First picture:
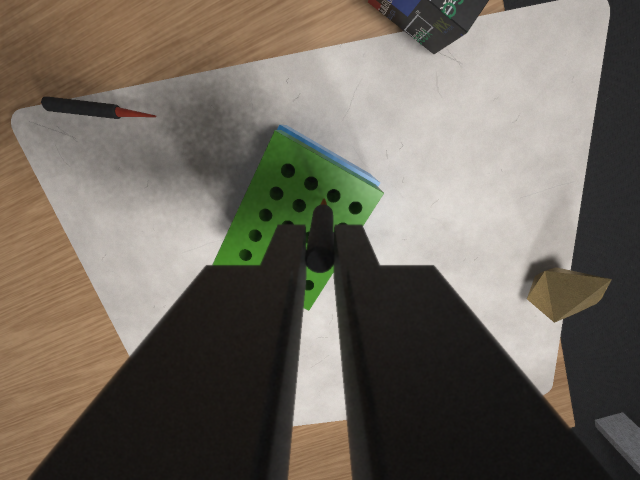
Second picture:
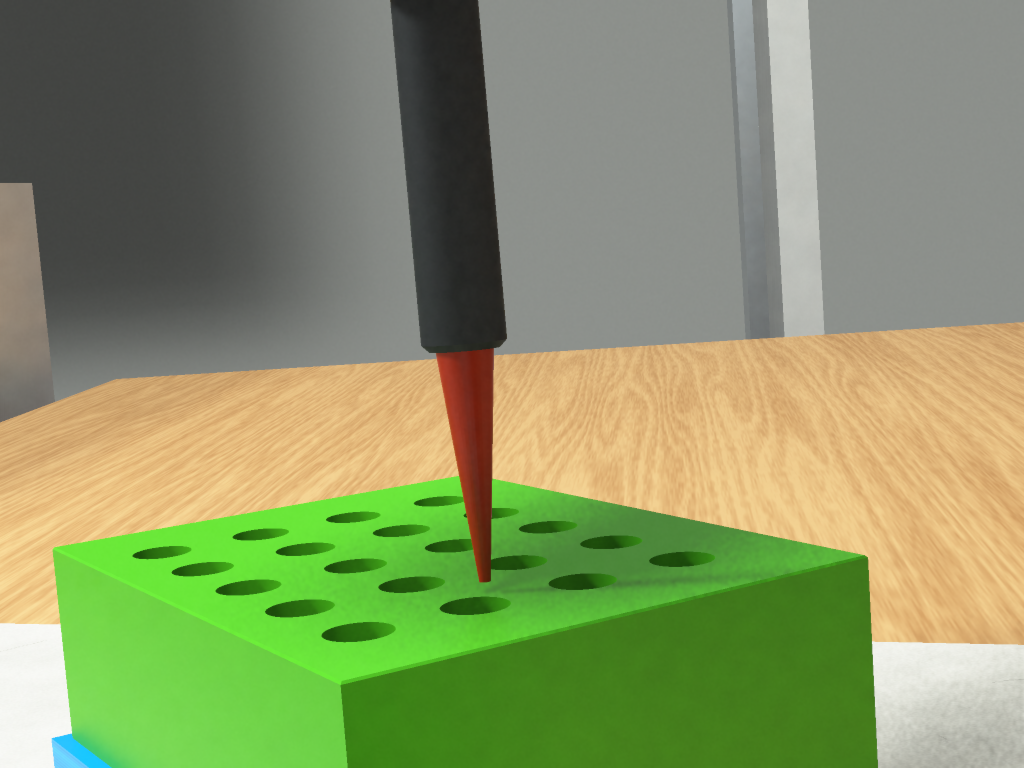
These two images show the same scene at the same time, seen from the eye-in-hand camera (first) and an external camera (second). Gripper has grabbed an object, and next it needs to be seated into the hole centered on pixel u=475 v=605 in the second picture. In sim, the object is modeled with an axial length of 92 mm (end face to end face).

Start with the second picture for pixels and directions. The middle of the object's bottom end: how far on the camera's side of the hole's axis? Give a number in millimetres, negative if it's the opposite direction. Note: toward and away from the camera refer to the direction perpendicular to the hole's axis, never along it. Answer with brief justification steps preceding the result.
The second picture: tip at (485, 581), hole at (475, 605)
The first picture: tip at (324, 199), hole at (333, 195)
Let g be the gap along the axis, d the offset away from the second picture's camera, and s the offset to the right in the second picture
s ≈ 1.6 mm
In the second picture it looks 3.2 mm out along the axis: 0.97 g + 0.24 d = 3.2
In the first picture it looks -6.8 mm across the axis (right is positive): -0.95 d - 0.32 s = -6.8
Solving: g = 1.7 mm, d = 6.6 mm
Answer: -6.6
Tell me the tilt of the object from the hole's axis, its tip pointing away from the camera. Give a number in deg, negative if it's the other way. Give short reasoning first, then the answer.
If it were straight, the object would be seen about 77° from end-on
It's seen about 79° from end-on
Its rear end leans 79 - 77 = 2° away from the camera, so its tip points towards the camera
Answer: -2
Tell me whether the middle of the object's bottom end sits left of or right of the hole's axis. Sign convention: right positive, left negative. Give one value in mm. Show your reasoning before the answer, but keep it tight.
Tip at (485, 581), hole at (475, 605)
Gap along the axis ≈ 1.6 mm
Pushed straight in, it lands at (485, 592)
Its miss has a component of 11.6 px right
Scale that way ≈ 7.41 px/mm
Offset = 11.6 / 7.41 = 1.6 mm
Answer: +1.6
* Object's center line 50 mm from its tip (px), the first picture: (322, 224)
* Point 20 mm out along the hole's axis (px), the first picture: (335, 202)
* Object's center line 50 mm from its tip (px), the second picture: (453, 215)
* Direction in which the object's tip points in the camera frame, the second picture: [0.09, 0.99, 0.07]
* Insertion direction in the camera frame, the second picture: [0.07, 0.99, 0.12]
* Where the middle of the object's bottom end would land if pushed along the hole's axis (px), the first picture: (324, 198)
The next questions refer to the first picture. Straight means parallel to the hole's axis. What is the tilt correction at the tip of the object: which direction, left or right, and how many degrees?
Left, 2°
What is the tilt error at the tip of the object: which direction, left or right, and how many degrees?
Right, 2°
